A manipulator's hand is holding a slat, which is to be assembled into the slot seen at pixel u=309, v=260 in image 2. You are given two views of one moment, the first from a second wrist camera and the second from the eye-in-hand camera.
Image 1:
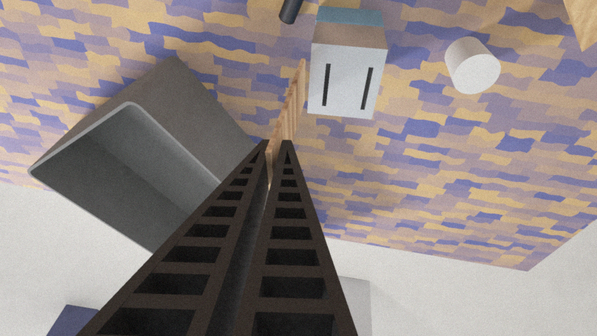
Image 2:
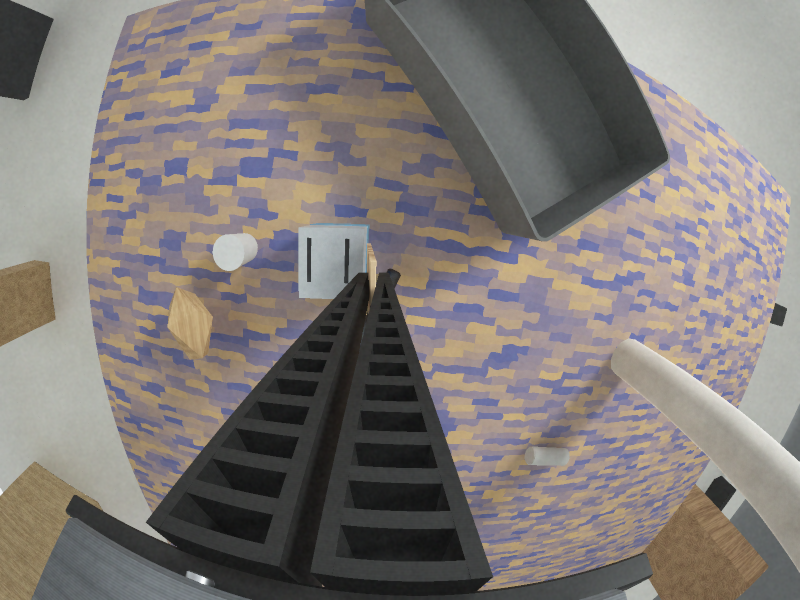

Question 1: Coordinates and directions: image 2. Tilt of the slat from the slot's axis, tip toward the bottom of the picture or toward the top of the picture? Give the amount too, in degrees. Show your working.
Tip at (368, 265)
50 mm back along its center line: (370, 280)
If it were straight, that would be at (364, 282)
The difference has a component of 1.2 px toward the top of the picture
At about 2.02 px/mm, that's 1.2 / 2.02 = 0.6 mm
Its tail end leans asin(0.6 / 50) = 1° that way, so its tip points toward the bottom of the picture
Answer: Down, 1°
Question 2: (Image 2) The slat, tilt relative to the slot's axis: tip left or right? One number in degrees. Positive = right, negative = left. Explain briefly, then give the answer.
Tip at (368, 265)
50 mm back along its center line: (370, 280)
If it were straight, that would be at (364, 282)
The difference has a component of 6.4 px right
At about 2.06 px/mm, that's 6.4 / 2.06 = 3.1 mm
Its tail end leans asin(3.1 / 50) = 4° that way, so its tip points left
Answer: -4
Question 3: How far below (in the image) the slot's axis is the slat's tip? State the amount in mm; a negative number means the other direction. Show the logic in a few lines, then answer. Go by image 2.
Tip at (368, 265), slot at (309, 260)
Gap along the axis ≈ 0.4 mm
Pushed straight in, it lands at (368, 265)
Its miss has a component of 6.9 px toward the bottom of the picture
Scale that way ≈ 1.56 px/mm
Offset = 6.9 / 1.56 = 4.4 mm
Answer: 4.4
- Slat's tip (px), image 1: (303, 80)
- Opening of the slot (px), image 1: (366, 89)
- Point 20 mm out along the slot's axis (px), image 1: (368, 107)
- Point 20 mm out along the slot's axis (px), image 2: (301, 265)
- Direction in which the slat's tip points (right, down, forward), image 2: [-0.11, -0.25, 0.96]
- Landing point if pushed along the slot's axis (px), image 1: (303, 80)
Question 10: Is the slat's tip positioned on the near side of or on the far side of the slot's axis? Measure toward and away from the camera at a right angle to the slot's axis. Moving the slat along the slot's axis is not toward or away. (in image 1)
Near side
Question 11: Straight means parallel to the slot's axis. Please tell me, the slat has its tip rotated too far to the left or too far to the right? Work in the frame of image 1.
Too far to the right.
